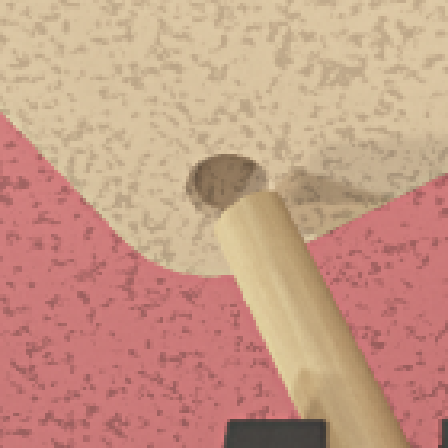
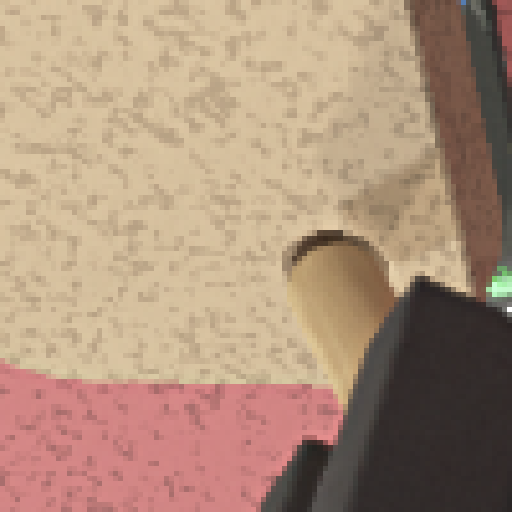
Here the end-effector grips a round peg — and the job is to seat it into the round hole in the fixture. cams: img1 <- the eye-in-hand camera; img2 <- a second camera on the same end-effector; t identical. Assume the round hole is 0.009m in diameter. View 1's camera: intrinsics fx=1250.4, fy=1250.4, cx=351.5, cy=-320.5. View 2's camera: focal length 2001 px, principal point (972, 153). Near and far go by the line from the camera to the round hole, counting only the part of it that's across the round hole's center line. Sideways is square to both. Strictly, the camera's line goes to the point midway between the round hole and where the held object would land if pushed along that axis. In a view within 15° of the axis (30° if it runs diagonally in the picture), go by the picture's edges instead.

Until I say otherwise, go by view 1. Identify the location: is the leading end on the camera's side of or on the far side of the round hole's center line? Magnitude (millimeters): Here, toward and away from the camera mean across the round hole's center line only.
0.7 mm to the camera's side
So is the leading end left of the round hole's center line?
No
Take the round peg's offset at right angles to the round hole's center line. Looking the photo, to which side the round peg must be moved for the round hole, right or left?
Left
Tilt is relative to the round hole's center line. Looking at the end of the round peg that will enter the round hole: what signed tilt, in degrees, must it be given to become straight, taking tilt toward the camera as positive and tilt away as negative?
-13°
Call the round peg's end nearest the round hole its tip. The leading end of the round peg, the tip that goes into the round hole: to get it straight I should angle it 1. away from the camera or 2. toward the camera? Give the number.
1
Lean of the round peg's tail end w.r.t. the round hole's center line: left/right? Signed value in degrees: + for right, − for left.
33
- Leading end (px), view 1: (248, 215)
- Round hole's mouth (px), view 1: (230, 188)
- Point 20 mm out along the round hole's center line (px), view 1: (206, 332)
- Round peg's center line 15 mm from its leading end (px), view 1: (306, 333)
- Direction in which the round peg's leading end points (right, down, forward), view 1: [-0.48, -0.56, 0.68]
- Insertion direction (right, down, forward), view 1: [0.03, -0.37, 0.93]
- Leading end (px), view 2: (334, 286)
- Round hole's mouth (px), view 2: (339, 271)
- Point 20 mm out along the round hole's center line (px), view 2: (277, 434)
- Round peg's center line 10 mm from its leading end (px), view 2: (361, 332)
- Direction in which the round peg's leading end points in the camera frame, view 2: [-0.49, -0.34, 0.80]
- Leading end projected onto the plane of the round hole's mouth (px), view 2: (347, 254)
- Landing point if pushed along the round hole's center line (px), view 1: (252, 187)
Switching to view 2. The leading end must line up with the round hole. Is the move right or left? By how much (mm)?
0.1 mm left
